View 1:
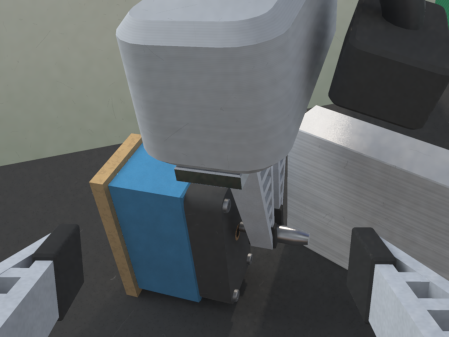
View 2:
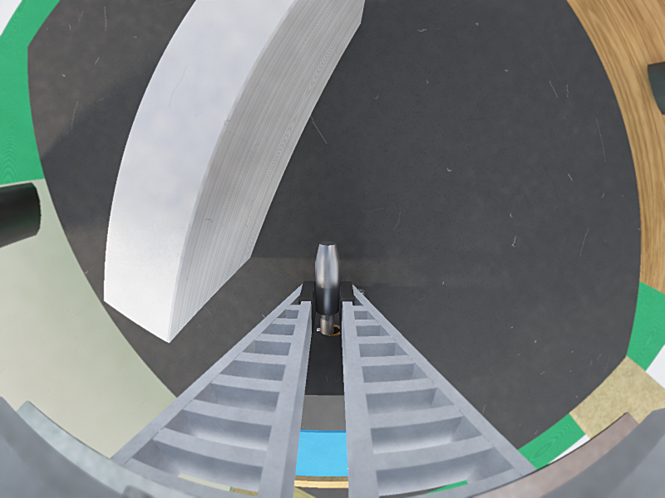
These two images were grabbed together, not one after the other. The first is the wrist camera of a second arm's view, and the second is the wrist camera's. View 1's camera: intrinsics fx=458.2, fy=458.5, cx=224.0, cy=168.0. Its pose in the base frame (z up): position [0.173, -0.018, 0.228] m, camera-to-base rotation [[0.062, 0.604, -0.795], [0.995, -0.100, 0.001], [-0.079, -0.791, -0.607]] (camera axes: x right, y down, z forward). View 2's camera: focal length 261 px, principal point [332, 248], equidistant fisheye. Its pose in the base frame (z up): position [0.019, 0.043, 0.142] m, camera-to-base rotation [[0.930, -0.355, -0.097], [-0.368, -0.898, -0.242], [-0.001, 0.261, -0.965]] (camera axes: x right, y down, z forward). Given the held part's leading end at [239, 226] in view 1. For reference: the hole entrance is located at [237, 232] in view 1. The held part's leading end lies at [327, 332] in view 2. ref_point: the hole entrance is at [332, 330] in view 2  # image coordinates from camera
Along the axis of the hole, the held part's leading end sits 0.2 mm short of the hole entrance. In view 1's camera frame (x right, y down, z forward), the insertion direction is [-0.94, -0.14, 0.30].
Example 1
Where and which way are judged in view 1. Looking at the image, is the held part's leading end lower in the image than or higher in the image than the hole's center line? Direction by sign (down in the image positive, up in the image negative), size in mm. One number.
-3
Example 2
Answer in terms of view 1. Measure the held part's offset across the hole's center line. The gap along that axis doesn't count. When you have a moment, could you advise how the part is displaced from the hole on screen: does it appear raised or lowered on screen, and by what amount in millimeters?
Raised, 3 mm
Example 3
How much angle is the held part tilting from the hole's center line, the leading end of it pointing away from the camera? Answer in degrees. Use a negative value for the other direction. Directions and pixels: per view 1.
0
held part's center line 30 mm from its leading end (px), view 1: [293, 236]
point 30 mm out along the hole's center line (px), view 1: [292, 242]
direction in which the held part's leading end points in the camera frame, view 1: [-0.94, -0.14, 0.30]
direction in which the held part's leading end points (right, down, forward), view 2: [-0.01, 0.97, 0.26]
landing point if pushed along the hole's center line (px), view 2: [327, 333]
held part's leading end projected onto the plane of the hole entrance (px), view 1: [238, 226]
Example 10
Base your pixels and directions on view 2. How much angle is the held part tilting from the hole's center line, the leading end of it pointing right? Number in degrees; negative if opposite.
0
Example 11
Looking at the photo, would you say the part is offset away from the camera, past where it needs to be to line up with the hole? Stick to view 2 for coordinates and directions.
No
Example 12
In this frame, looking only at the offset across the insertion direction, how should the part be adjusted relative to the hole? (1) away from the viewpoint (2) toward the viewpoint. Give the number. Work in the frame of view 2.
1
